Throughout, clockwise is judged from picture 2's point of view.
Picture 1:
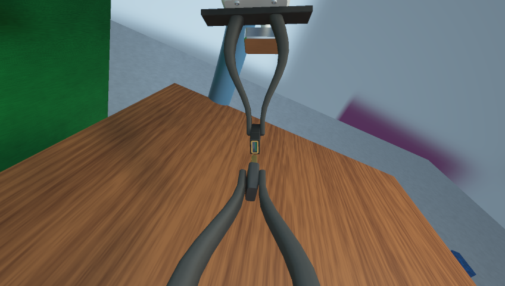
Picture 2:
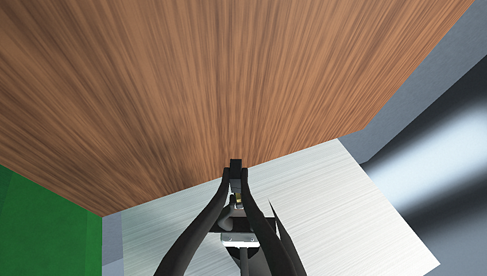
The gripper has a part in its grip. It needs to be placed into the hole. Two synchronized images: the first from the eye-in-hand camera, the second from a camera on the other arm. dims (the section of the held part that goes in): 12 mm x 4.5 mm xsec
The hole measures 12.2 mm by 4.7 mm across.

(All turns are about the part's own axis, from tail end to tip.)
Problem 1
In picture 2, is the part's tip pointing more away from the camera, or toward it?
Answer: toward
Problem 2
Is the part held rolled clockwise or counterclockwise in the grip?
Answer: counterclockwise
